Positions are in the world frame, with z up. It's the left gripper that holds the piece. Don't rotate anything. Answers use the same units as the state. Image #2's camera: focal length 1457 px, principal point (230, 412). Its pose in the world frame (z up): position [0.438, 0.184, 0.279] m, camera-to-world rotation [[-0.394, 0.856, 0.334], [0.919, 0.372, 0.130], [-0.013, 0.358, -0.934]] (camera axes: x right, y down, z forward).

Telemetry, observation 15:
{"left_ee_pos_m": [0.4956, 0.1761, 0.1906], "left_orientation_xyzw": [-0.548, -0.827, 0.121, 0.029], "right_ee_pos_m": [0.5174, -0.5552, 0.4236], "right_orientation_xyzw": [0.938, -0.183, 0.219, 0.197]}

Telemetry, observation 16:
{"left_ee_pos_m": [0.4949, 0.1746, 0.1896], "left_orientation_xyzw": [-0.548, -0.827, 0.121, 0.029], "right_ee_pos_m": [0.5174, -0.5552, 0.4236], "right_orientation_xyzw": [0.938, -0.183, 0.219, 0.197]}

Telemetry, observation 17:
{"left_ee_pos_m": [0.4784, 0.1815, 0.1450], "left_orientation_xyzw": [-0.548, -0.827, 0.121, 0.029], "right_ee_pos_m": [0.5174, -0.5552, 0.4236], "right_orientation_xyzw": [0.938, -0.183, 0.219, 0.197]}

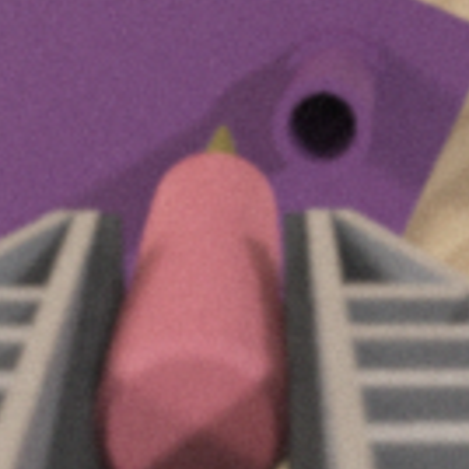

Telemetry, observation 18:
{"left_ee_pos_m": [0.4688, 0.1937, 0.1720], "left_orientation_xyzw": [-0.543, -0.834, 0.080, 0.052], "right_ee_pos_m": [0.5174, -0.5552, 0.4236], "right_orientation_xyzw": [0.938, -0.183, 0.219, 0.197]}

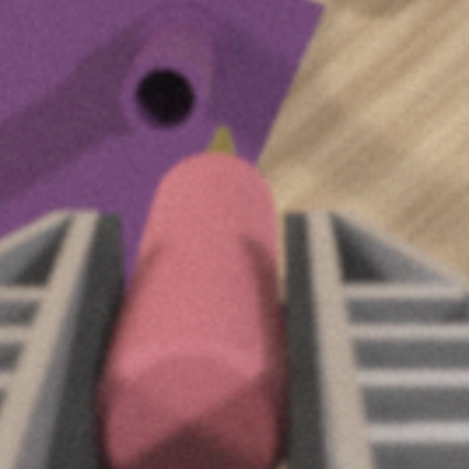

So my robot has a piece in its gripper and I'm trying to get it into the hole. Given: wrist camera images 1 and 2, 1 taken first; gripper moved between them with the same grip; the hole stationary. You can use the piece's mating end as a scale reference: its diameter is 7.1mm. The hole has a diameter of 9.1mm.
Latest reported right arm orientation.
[0.938, -0.183, 0.219, 0.197]

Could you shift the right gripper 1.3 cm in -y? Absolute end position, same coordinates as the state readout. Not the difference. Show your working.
Now at [0.5174, -0.5552, 0.4236]
Move by [0.0000, -0.0130, 0.0000]
x: 0.5174 + 0.0000 = 0.5174
y: -0.5552 - 0.0130 = -0.5682
z: 0.4236 + 0.0000 = 0.4236
=> [0.5174, -0.5682, 0.4236]
